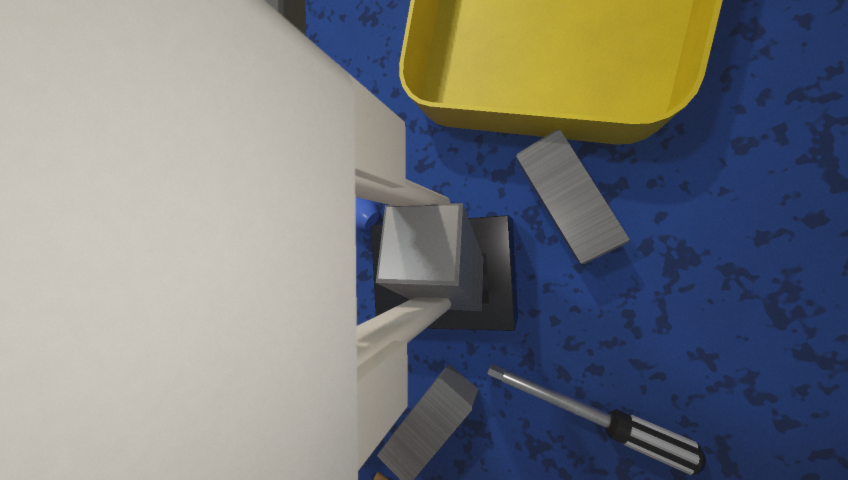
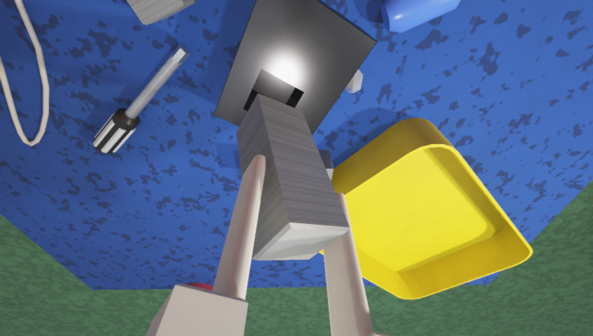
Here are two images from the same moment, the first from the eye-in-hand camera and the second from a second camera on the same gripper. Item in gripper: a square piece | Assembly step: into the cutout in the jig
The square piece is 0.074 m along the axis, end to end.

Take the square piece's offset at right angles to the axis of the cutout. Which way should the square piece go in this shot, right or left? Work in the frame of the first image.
It should go left.

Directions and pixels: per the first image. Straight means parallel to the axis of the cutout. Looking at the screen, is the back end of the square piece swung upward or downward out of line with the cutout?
upward

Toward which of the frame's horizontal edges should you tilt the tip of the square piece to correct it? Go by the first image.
Toward the top edge

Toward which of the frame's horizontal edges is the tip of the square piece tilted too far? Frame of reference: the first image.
Toward the bottom edge

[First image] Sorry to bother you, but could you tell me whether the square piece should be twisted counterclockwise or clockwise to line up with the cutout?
Counterclockwise

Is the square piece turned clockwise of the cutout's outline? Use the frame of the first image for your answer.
Yes.

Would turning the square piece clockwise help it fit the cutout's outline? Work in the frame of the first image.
No.

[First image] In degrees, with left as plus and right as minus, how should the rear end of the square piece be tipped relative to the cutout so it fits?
+3°
